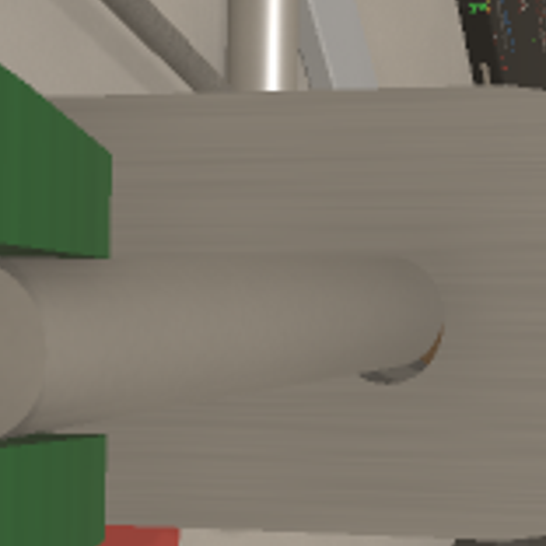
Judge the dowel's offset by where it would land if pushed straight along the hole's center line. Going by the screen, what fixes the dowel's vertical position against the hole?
Bring it lower

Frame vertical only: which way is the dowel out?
Toward the top

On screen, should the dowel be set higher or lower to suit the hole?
lower

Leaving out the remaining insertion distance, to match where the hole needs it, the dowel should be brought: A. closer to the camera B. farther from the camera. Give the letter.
B

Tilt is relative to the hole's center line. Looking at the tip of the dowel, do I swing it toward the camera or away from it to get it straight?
Away

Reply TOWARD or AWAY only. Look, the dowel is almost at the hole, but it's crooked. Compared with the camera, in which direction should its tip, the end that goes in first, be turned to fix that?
AWAY

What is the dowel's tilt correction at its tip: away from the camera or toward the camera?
The tip needs 1.6° away from the camera.

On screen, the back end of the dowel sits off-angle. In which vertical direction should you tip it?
Up
